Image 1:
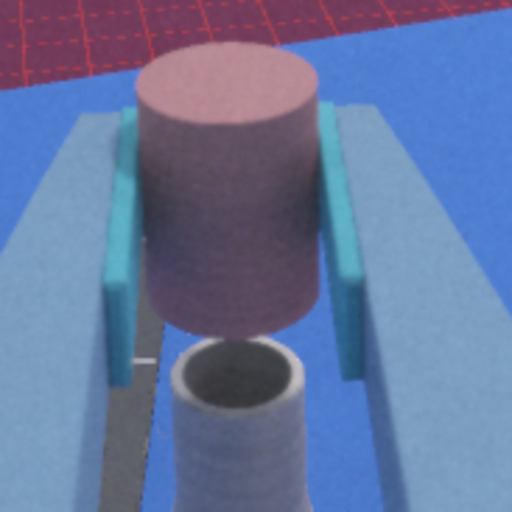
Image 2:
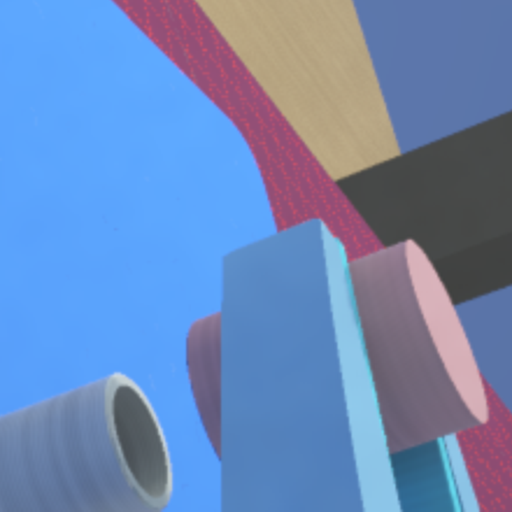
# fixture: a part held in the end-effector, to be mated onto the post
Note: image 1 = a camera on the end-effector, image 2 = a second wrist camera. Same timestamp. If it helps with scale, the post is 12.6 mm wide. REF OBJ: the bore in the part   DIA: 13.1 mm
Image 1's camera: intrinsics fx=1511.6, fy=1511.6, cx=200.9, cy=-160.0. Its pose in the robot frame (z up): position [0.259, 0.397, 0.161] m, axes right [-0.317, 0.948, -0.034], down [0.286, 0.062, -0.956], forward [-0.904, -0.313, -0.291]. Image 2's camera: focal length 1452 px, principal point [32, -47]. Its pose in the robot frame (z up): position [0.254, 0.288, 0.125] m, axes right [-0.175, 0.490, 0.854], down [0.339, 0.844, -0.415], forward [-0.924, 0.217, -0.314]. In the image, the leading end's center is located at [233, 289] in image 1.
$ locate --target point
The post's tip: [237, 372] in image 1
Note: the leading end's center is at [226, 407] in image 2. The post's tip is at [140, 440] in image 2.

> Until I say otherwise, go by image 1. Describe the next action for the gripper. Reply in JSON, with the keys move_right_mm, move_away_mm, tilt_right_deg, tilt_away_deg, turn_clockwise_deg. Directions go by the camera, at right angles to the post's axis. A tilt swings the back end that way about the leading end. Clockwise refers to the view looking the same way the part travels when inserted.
{"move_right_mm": 0.1, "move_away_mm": -0.2, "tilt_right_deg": 0, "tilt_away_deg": 0, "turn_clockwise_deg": 0}

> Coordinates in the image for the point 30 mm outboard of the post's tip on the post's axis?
[228, 79]

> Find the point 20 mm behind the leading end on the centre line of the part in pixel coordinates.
[227, 90]

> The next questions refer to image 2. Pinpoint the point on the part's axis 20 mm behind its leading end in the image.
[435, 333]

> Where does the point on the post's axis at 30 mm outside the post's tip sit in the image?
[450, 331]

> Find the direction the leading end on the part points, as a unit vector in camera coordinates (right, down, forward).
[-0.85, 0.42, 0.31]

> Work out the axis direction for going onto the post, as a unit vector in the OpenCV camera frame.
[-0.85, 0.42, 0.31]

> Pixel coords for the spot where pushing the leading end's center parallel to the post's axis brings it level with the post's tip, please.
[139, 437]

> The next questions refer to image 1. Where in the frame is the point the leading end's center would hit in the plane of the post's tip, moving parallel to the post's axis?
[235, 371]

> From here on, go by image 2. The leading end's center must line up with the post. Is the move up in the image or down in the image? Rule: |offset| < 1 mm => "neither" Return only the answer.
neither
